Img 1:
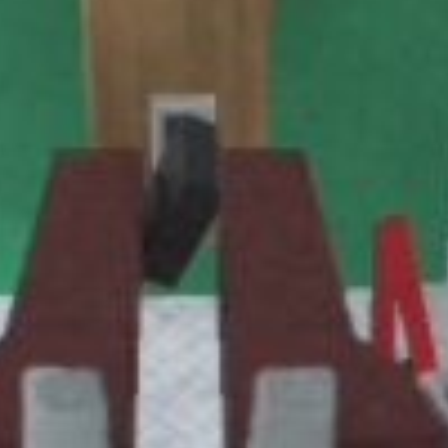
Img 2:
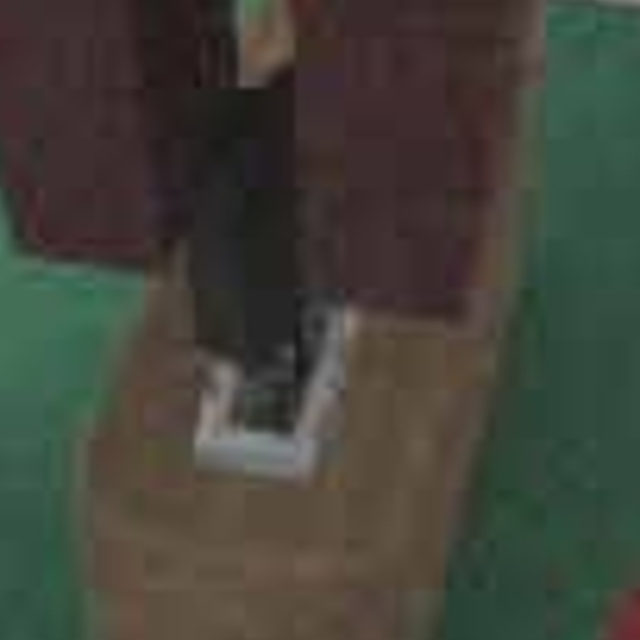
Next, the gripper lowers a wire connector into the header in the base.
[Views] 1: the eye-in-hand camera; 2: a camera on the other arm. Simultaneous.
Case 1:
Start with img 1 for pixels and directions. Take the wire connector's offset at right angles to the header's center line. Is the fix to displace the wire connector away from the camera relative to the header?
Yes
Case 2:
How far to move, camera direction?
2 mm away from the camera.
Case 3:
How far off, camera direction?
2 mm too close to the camera.
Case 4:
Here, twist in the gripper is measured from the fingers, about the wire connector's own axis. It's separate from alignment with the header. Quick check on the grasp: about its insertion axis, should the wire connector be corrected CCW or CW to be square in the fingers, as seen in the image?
CCW
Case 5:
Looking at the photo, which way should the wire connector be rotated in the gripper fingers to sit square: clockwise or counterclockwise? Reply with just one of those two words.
counterclockwise
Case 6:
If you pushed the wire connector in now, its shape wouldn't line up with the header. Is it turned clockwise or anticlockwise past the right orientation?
It's turned clockwise past it.
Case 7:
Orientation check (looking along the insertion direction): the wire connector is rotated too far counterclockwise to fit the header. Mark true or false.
False
